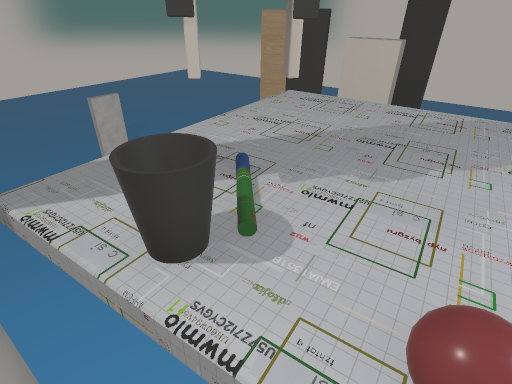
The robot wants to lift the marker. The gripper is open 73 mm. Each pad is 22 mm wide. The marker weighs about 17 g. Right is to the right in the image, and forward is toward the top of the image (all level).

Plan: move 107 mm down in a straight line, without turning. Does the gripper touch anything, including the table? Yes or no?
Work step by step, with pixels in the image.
Path of the gripper's tip: (243, 76) to (244, 184)
Height above the table: 113 mm to 6 mm
Nothing is in the way.
Answer: No
